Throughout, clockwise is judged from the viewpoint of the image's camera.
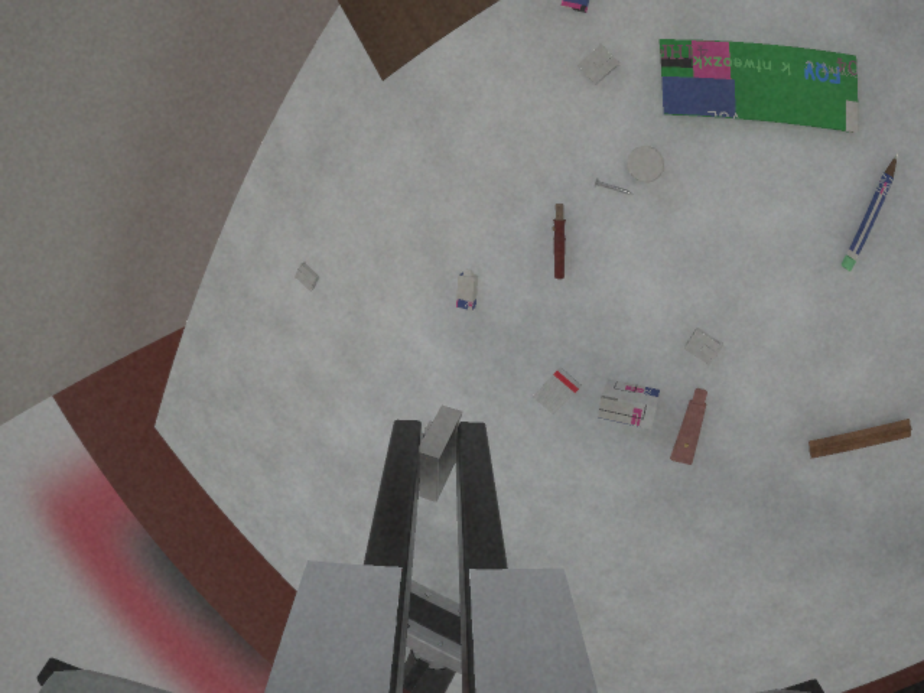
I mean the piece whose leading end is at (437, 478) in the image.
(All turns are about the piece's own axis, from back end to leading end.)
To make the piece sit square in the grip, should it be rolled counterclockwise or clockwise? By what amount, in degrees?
20 deg counterclockwise
